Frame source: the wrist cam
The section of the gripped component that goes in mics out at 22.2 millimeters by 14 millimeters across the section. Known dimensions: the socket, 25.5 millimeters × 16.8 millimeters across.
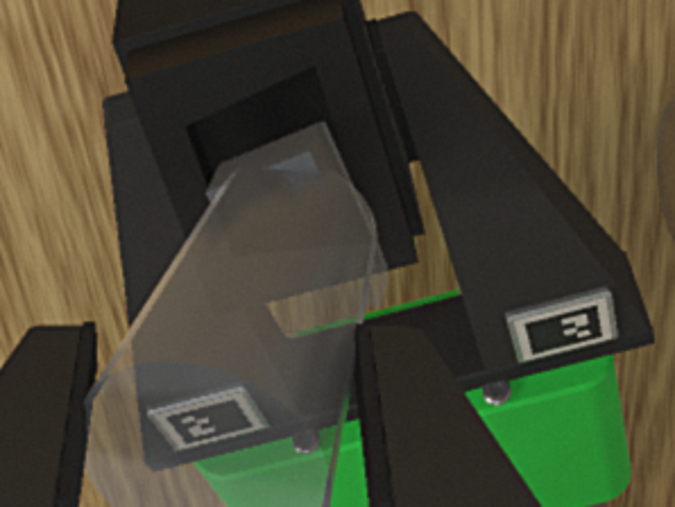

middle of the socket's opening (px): (276, 174)
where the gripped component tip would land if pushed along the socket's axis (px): (308, 182)
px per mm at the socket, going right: 8.4
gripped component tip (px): (309, 191)
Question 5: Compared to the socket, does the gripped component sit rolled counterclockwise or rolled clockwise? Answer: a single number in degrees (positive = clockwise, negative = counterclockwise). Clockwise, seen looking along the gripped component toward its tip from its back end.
-6
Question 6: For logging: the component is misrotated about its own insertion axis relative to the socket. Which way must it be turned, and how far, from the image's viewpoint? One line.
clockwise 6 degrees
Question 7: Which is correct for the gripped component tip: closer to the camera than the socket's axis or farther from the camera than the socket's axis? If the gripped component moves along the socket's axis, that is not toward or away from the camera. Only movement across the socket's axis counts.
farther
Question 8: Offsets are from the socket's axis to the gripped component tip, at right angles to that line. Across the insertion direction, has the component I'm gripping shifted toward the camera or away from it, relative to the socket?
It has shifted away from the camera.
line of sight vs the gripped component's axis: 38 degrees
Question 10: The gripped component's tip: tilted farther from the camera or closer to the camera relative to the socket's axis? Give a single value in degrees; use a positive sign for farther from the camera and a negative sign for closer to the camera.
-4
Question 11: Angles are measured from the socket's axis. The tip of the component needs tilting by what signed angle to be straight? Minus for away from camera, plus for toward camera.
-4°
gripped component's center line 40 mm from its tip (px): (216, 428)
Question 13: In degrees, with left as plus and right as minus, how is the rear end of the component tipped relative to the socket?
+17°
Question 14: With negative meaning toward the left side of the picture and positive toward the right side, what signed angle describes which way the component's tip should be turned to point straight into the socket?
-17°
